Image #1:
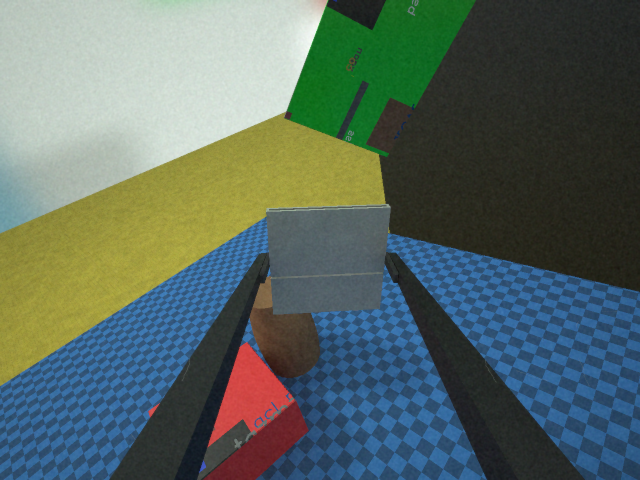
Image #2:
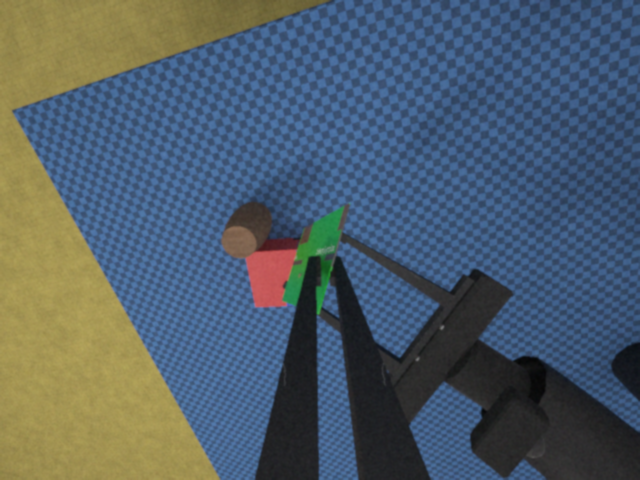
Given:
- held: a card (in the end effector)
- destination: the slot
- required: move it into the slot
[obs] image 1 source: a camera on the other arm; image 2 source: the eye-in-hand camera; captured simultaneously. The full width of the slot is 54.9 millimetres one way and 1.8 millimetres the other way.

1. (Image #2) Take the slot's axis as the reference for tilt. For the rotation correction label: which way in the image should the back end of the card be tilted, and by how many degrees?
Left, 13.6°
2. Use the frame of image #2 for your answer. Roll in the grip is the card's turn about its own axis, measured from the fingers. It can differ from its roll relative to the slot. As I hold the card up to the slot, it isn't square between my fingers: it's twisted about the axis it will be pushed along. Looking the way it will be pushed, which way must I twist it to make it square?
Counterclockwise
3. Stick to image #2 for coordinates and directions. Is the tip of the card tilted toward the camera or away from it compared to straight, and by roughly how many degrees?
Away from the camera, 20.0°
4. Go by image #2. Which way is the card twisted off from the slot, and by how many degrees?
Counterclockwise, 7.3°
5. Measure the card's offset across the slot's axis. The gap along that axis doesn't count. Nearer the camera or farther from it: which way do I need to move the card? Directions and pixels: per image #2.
Farther from it.
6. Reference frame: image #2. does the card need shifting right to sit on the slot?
yes
